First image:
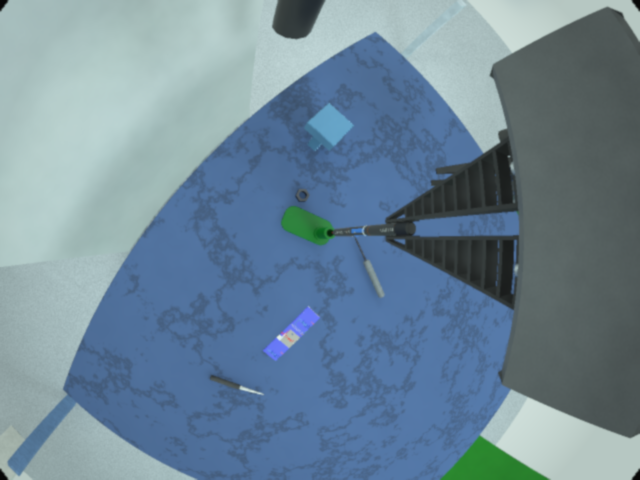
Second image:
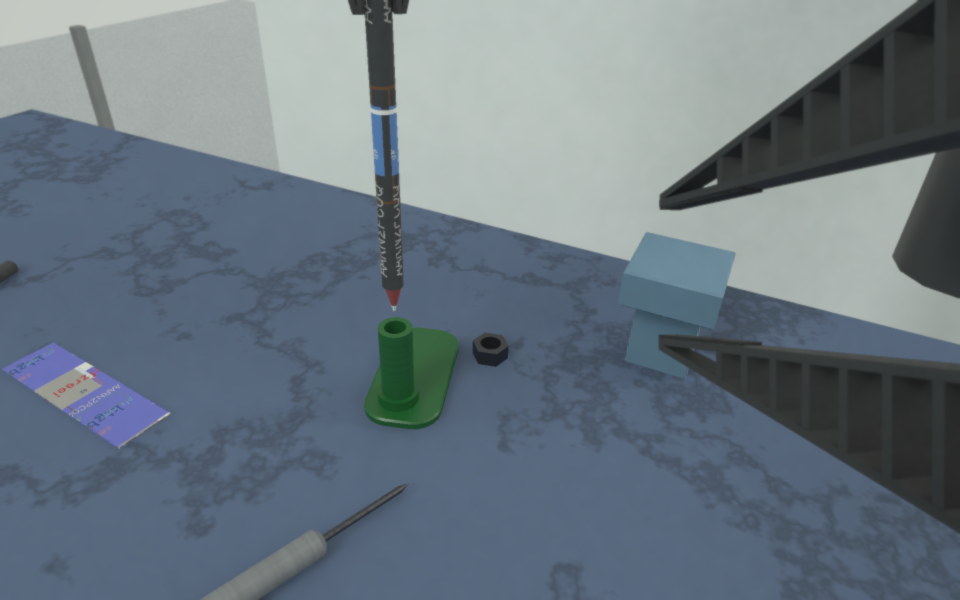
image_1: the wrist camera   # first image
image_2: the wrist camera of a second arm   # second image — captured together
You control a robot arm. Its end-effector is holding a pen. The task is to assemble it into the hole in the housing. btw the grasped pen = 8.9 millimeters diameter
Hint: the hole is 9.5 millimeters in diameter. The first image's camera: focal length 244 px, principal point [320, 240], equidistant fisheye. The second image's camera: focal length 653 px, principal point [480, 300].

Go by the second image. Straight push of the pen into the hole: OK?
Yes. It's lined up and straight, so push it straight in.
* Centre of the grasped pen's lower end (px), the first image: [332, 232]
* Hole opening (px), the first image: [330, 232]
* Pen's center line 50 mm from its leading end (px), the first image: [350, 231]
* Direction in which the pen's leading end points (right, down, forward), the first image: [-0.29, -0.01, 0.96]
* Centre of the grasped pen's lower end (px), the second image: [394, 310]
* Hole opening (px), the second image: [395, 327]
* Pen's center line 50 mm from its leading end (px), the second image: [388, 201]
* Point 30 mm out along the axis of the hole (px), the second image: [392, 266]
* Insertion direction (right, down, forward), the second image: [-0.03, 0.83, 0.56]
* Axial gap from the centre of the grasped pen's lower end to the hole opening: 8.6 mm
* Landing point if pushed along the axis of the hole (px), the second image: [395, 327]
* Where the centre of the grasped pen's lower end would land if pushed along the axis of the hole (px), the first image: [330, 232]
